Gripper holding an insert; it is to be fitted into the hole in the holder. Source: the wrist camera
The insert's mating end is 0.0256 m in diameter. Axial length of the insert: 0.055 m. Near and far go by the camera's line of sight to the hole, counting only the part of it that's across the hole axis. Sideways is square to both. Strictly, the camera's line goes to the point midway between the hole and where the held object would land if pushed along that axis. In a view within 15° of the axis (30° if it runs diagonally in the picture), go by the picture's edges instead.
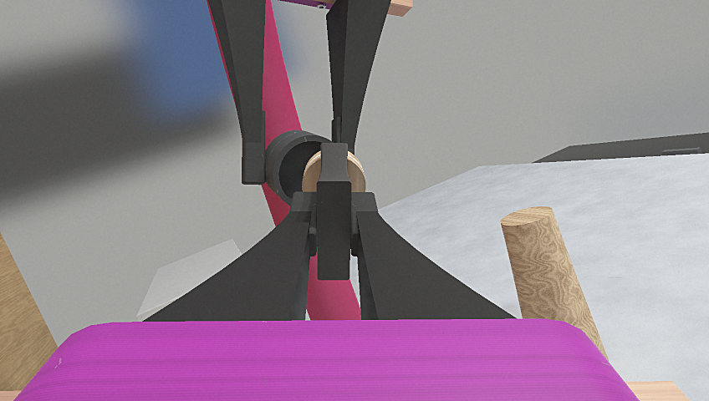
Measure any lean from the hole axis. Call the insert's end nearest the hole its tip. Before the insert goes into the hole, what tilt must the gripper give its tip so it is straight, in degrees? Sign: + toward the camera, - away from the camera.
+14°
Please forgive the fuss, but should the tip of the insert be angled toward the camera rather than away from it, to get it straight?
Yes
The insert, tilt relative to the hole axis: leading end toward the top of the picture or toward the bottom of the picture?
up
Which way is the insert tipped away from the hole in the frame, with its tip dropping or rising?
rising
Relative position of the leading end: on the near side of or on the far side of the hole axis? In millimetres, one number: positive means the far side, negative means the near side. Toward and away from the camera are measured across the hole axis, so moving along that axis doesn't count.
5
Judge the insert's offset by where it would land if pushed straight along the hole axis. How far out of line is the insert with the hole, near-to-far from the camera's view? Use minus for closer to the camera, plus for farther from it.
+5 mm
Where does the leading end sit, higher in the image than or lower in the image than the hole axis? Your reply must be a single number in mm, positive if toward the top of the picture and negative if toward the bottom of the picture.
4
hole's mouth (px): [311, 173]
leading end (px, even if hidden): [334, 175]
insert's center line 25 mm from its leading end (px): [334, 197]
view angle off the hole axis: 21 degrees
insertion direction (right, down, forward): [-0.40, -0.24, 0.89]
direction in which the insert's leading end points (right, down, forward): [-0.04, -0.38, 0.92]
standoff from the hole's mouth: 11 mm
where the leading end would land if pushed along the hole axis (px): [325, 171]
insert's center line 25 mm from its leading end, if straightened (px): [357, 188]
